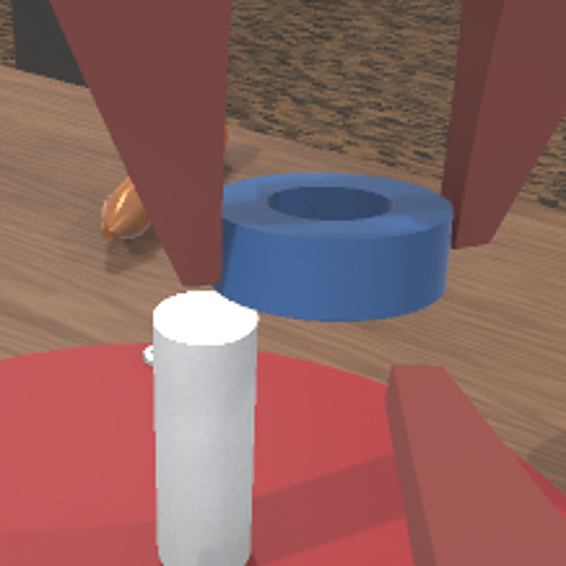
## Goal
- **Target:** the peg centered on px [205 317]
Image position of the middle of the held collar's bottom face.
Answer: (325, 278)
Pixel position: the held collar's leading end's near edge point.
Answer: (330, 322)
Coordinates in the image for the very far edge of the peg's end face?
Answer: (208, 291)
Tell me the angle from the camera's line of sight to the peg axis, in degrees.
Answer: 59°
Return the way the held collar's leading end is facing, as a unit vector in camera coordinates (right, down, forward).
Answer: [0.00, 0.93, 0.36]
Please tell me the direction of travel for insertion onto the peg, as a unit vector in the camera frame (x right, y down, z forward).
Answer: [0.01, 0.86, 0.51]
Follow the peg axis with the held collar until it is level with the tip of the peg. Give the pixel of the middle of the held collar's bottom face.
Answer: (320, 349)
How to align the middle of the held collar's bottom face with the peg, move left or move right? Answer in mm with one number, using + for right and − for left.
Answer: -20
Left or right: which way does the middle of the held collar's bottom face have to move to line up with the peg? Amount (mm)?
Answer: Left, 20 mm
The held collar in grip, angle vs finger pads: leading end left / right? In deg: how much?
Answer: Left, 4°
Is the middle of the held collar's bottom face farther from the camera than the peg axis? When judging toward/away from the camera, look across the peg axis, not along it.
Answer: No
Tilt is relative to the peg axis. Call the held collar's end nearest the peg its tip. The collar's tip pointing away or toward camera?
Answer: toward
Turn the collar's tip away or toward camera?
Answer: away
